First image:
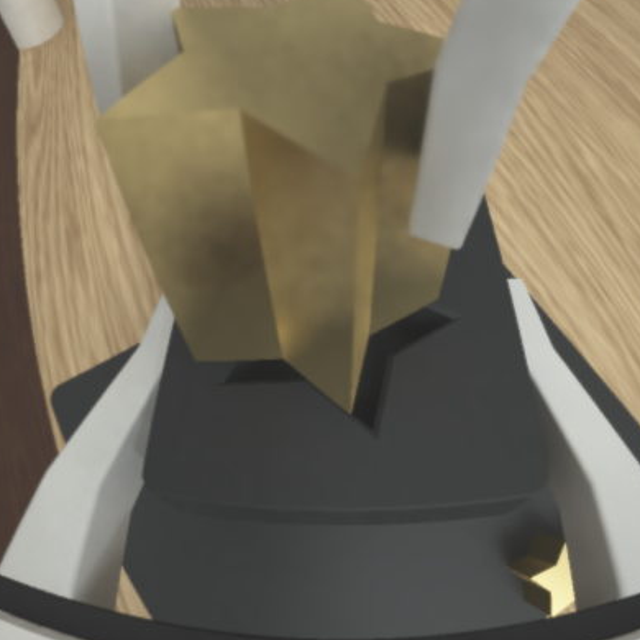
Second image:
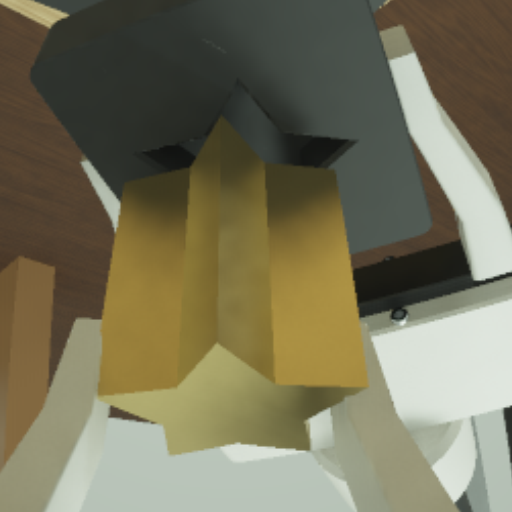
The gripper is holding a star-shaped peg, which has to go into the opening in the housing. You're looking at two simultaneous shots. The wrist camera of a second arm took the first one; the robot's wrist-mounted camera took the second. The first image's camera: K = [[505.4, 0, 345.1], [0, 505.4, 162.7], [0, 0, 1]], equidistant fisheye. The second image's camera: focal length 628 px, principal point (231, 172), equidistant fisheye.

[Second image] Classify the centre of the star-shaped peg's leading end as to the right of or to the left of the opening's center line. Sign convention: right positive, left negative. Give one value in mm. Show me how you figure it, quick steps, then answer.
Leading end at (231, 200), opening at (247, 174)
Gap along the axis ≈ 6.1 mm
Pushed straight in, it lands at (231, 179)
Its miss has a component of 15.4 px left
Scale that way ≈ 4.85 px/mm
Offset = 15.4 / 4.85 = 3.2 mm
Answer: -3.2
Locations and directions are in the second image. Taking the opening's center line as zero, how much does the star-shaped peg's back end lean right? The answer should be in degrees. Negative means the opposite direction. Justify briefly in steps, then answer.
Leading end at (231, 200)
30 mm back along its center line: (231, 327)
If it were straight, that would be at (230, 328)
The difference has a component of 0.9 px right
At about 5.95 px/mm, that's 0.9 / 5.95 = 0.2 mm
Its back end leans asin(0.2 / 30) = 0° that way
Answer: 0
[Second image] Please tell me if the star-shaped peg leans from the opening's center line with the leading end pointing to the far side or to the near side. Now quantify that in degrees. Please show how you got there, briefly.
If it were straight, the star-shaped peg would be seen about 46° from end-on
It's seen about 46° from end-on
Its back end leans 46 - 46 = 0°
Answer: 0 deg
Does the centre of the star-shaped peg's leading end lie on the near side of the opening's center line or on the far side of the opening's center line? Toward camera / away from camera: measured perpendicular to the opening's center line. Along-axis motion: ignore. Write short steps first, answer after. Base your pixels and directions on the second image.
The second image: leading end at (231, 200), opening at (247, 174)
The first image: leading end at (310, 299), opening at (331, 318)
Let g be the gap along the axis, d the offset away from the second image's camera, and s the offset to the right in the second image
s ≈ -3.2 mm
In the second image it looks 5.2 mm out along the axis: 0.69 g + 0.73 d + 0.01 s = 5.2
In the first image it looks 3.3 mm out along the axis: 0.53 g - 0.77 d - 0.36 s = 3.3
Solving: g = 6.1 mm, d = 1.4 mm
Answer: far side
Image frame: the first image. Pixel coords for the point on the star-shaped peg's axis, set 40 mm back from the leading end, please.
(294, 96)
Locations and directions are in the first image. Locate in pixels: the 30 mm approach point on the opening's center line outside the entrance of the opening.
(326, 198)
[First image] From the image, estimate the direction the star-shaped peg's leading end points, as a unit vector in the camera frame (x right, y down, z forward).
[-0.01, 0.76, 0.65]
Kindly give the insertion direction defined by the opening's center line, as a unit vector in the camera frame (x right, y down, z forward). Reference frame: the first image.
[0.00, 0.76, 0.65]
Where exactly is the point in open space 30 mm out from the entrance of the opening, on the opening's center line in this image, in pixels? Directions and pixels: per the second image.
(249, 293)
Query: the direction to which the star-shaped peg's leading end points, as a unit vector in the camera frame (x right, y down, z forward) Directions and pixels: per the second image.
[0.00, -0.68, 0.73]
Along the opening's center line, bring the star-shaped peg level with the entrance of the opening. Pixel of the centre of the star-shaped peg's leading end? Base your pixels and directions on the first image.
(311, 318)
